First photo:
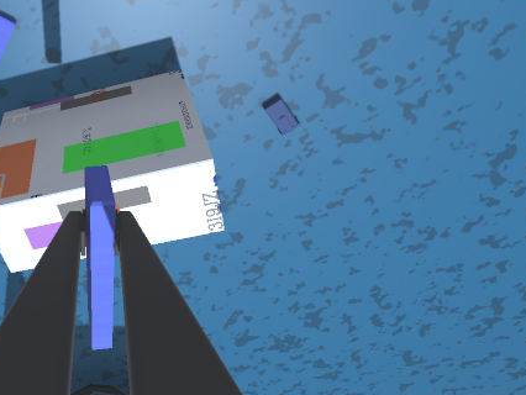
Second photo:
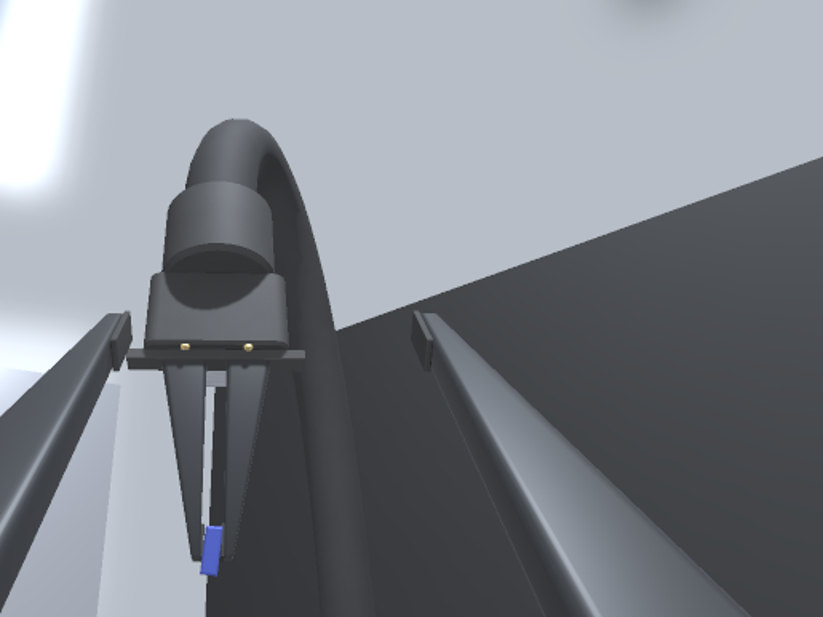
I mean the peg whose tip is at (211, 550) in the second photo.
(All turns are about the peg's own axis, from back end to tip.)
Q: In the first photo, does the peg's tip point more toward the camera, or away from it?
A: away
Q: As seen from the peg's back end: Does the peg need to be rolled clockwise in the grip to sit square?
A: yes
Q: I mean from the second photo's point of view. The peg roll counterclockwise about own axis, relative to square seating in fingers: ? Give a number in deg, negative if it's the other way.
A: -6.3
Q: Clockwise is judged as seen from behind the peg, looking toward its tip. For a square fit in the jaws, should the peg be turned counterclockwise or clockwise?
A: clockwise
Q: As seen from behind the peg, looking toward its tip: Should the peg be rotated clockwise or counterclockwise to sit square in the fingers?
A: clockwise
